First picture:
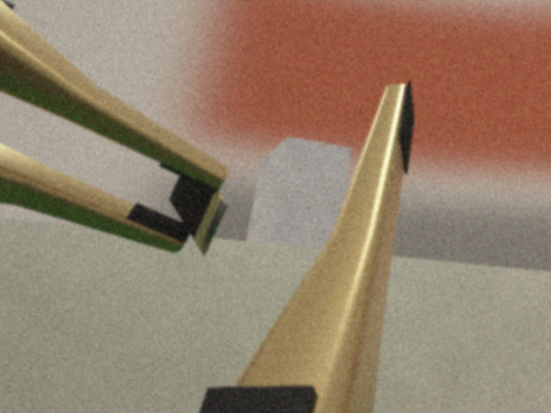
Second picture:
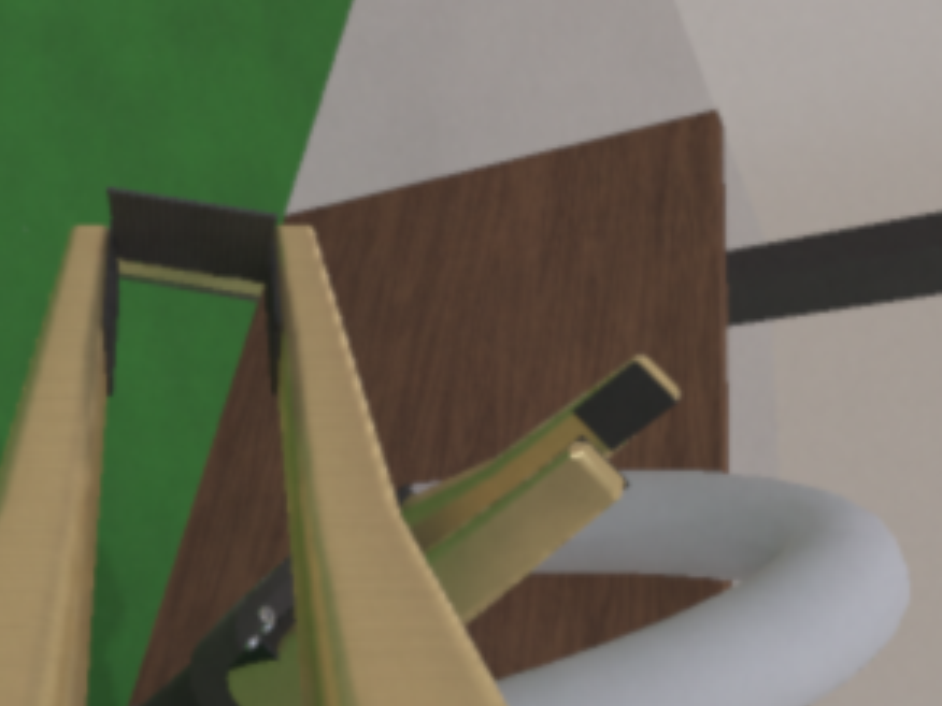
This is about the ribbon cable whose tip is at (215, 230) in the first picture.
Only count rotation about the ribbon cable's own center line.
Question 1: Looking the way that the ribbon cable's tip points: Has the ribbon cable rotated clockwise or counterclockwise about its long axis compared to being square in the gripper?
Clockwise
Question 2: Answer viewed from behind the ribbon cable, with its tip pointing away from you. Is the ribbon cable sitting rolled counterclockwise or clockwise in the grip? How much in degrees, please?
Clockwise, 10°
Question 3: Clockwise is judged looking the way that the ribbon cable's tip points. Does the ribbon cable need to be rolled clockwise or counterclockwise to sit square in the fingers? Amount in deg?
Counterclockwise, 10°
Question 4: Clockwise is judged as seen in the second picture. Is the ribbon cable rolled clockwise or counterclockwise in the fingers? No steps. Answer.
Clockwise
